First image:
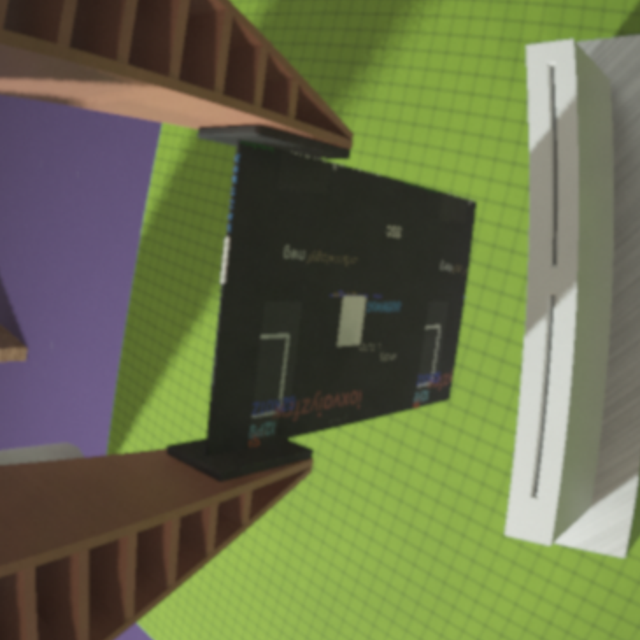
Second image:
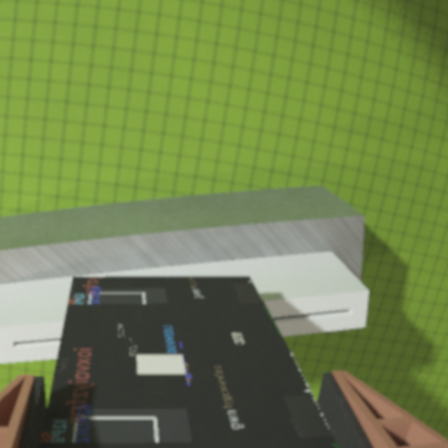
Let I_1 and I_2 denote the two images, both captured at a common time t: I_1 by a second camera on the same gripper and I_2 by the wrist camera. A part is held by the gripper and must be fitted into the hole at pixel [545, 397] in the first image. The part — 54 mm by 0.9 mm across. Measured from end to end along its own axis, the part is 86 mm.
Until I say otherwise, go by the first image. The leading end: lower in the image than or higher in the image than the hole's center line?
Higher
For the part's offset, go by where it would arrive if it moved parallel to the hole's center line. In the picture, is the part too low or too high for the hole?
It's too high in the picture.
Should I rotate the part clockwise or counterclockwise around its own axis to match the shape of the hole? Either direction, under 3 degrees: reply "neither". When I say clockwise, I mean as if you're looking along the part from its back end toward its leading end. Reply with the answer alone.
Counterclockwise
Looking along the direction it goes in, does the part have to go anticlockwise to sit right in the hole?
Yes
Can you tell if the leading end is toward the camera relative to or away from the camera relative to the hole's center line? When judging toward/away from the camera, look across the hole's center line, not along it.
Away
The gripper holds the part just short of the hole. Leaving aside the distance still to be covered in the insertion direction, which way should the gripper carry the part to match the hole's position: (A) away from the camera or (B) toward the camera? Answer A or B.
B
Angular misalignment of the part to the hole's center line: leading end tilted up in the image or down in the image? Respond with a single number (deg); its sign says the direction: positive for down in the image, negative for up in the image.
0
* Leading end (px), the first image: (463, 301)
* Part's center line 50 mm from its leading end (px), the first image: (351, 301)
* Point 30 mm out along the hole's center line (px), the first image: (499, 414)
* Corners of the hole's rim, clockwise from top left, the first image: (549, 298), (554, 298), (537, 492), (533, 491)
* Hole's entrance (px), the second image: (93, 337)
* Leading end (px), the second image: (162, 277)
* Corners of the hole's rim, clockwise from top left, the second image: (17, 343), (171, 328), (171, 331), (18, 346)
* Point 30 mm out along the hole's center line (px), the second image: (89, 389)
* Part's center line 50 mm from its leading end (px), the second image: (178, 366)
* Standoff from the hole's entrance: 0.74 cm
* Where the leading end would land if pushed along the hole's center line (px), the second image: (160, 267)
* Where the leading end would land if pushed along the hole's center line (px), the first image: (475, 301)
